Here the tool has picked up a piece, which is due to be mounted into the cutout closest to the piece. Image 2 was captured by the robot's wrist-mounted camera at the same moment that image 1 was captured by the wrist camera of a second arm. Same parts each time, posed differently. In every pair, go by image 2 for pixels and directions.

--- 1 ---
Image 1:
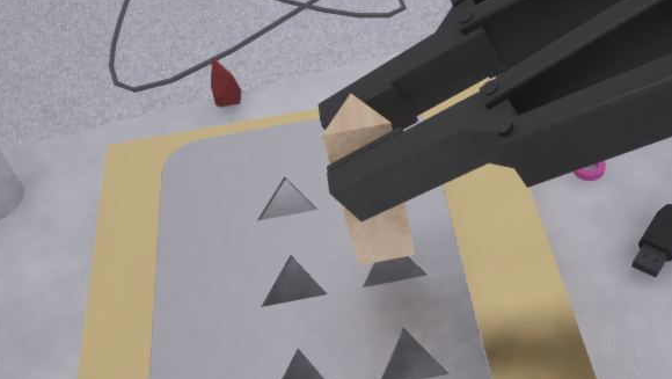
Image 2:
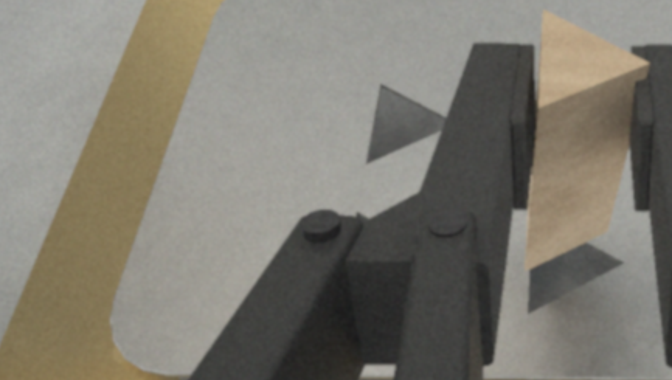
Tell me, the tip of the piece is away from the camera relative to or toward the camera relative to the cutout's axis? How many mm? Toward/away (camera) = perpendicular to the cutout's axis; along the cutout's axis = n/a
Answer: 1.4 mm away
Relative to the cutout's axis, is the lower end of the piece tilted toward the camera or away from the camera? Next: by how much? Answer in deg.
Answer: 0 degrees
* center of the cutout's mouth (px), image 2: (561, 262)
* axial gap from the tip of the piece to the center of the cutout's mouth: 13.8 mm

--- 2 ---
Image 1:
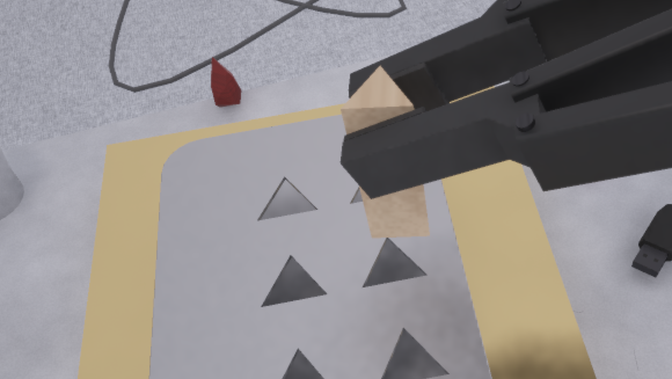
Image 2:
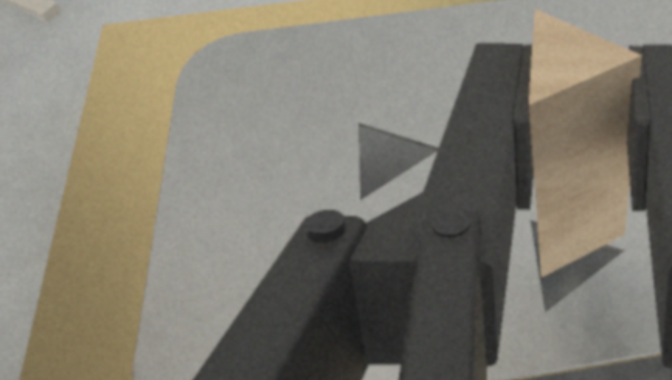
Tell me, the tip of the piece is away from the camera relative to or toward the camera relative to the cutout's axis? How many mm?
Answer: 6.1 mm toward
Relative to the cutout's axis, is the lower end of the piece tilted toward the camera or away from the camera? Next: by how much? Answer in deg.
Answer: 0 degrees
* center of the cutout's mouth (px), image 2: (566, 259)
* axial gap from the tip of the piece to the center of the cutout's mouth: 23.8 mm

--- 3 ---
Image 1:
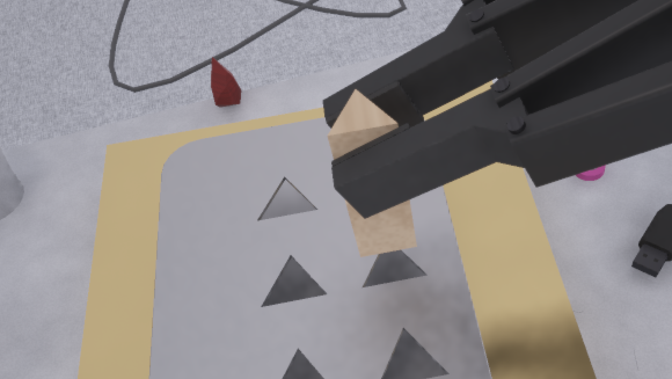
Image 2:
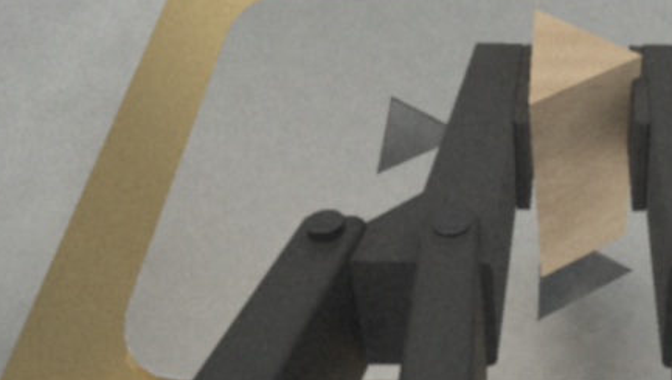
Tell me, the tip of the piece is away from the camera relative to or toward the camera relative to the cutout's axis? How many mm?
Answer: 0.0 mm
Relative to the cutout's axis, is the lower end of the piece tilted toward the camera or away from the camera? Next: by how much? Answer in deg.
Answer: 0 degrees
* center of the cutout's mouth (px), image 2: (570, 269)
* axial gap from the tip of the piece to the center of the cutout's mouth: 16.8 mm

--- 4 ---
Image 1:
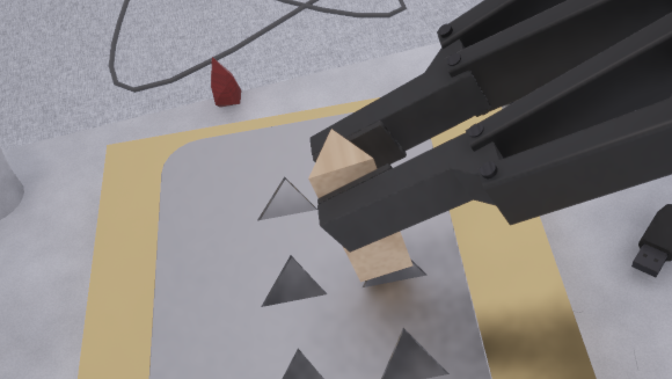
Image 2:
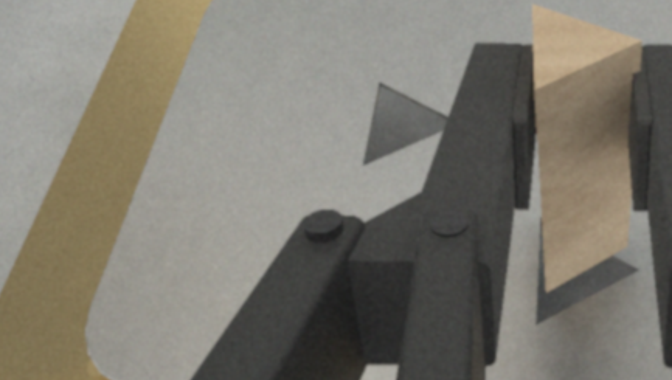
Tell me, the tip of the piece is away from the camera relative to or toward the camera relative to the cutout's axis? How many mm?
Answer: 2.8 mm away
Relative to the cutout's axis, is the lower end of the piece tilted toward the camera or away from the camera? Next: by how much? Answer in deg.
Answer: 6 degrees toward
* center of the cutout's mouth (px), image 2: (572, 269)
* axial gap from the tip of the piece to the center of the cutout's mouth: 3.7 mm

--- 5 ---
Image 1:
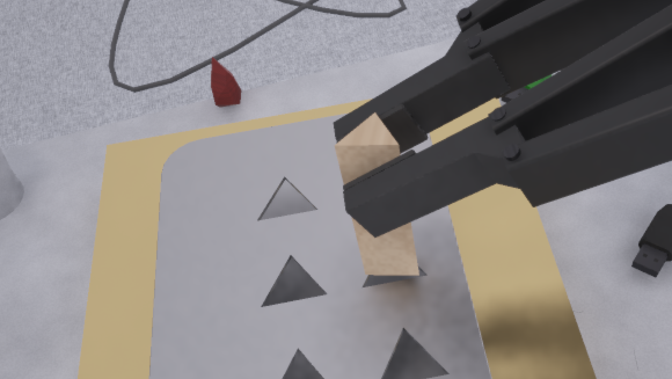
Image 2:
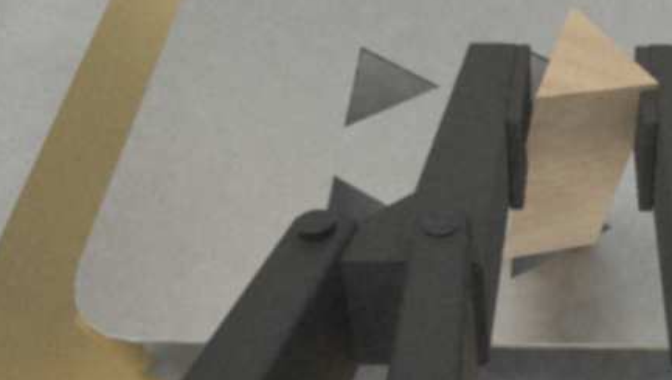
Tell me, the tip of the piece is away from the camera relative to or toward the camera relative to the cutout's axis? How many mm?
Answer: 0.9 mm toward
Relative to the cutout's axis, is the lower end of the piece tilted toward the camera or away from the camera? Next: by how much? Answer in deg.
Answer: 1 degree away
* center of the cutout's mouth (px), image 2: (546, 226)
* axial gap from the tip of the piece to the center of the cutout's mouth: 1.9 mm

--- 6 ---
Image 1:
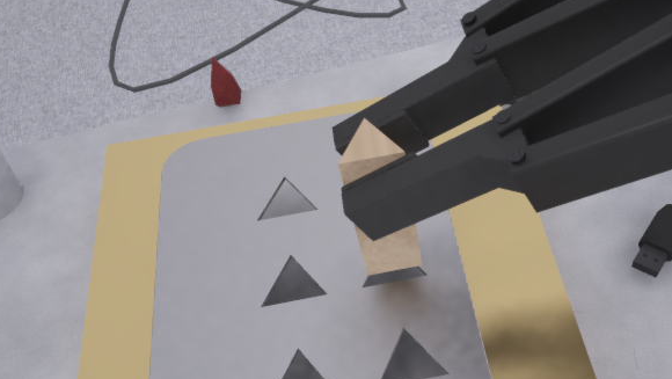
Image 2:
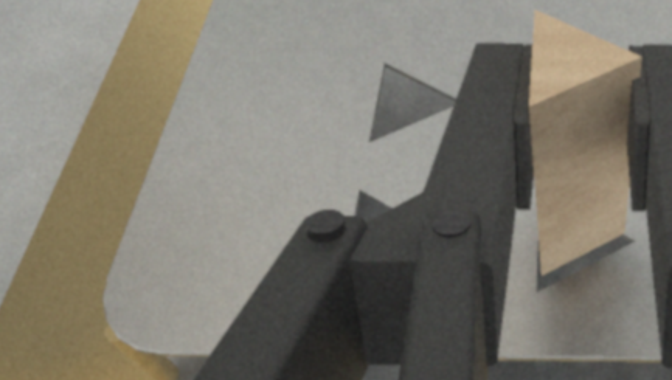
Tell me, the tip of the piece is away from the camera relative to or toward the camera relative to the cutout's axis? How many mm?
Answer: 0.8 mm toward
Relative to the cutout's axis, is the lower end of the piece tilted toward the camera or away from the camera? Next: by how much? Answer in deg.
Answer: 0 degrees
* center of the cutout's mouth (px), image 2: (570, 240)
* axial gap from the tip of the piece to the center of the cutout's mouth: 5.2 mm
